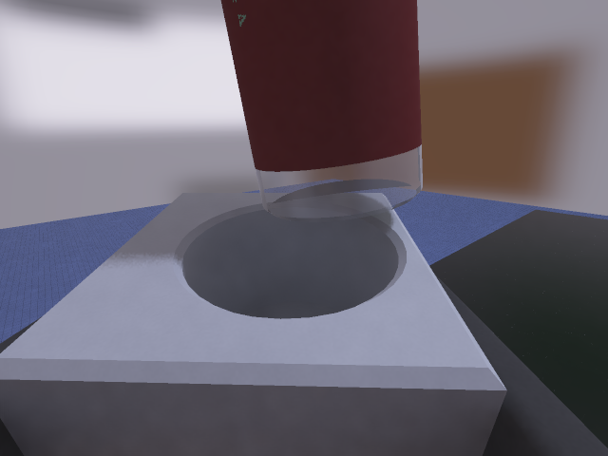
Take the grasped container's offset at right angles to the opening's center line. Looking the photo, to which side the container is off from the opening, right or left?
Right
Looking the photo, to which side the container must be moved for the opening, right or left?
Left
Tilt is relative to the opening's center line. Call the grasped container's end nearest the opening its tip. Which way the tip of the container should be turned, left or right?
It should be turned to the left.
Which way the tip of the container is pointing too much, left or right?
It points too much to the right.
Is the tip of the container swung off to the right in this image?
Yes.
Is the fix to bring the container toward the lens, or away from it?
Toward the lens, 21.8 mm.
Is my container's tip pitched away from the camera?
No.
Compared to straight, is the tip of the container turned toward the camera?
Yes
